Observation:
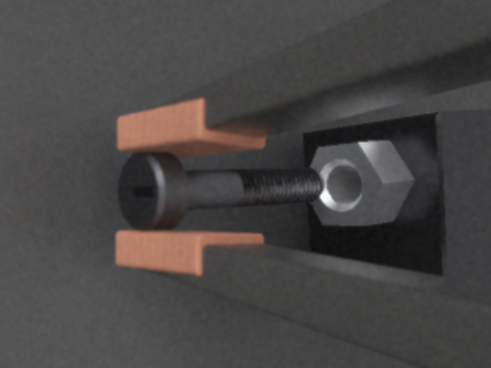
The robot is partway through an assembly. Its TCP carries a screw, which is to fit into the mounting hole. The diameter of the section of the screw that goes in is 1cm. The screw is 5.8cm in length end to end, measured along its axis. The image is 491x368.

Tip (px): (310, 184)
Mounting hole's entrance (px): (339, 185)
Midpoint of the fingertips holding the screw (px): (149, 192)
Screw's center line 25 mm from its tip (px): (242, 187)
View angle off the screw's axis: 40°
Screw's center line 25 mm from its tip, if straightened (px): (240, 192)
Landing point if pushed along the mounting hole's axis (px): (326, 183)

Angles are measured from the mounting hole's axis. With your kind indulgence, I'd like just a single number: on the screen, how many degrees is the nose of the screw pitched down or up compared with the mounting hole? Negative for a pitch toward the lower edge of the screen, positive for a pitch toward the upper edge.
-3°

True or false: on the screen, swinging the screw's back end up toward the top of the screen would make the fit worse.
True

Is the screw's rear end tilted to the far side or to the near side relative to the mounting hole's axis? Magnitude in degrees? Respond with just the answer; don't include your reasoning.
2° to the near side

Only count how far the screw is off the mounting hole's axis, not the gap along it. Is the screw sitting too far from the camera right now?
Yes
